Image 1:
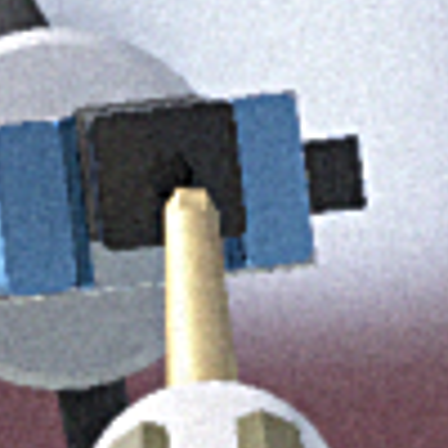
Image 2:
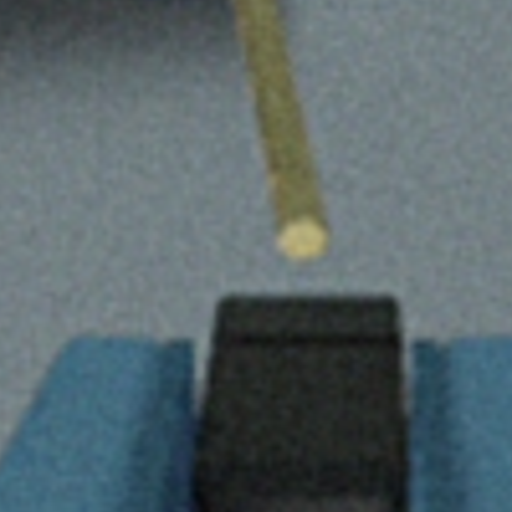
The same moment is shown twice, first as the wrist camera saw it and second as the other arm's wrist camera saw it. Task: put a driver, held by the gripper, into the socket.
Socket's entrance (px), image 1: [170, 176]
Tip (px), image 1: [191, 210]
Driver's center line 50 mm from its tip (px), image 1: [200, 352]
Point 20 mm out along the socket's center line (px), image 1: [195, 188]
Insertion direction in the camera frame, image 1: [-0.13, -0.08, 0.99]
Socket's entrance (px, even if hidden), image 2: [309, 370]
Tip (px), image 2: [303, 239]
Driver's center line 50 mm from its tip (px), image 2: [258, 20]
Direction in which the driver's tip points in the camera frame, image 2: [0.11, 0.55, -0.83]
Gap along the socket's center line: 23 mm
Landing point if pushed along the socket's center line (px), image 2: [297, 351]
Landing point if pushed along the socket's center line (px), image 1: [162, 194]
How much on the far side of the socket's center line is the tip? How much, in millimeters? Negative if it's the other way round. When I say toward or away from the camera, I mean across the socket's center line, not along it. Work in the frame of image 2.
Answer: -2
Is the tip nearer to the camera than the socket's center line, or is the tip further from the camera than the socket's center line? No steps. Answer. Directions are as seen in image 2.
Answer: Nearer
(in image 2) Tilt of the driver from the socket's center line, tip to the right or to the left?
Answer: Right
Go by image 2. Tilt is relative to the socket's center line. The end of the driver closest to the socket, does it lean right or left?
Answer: It leans right.
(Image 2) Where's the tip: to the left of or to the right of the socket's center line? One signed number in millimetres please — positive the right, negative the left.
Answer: -1
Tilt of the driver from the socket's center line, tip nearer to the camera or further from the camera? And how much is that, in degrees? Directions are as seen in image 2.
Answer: Further, 7 deg
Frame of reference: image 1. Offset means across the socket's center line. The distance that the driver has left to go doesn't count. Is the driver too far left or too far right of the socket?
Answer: left
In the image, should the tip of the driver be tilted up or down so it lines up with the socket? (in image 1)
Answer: down
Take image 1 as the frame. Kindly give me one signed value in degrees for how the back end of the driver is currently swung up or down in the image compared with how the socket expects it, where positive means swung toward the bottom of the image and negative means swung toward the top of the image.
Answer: +8°
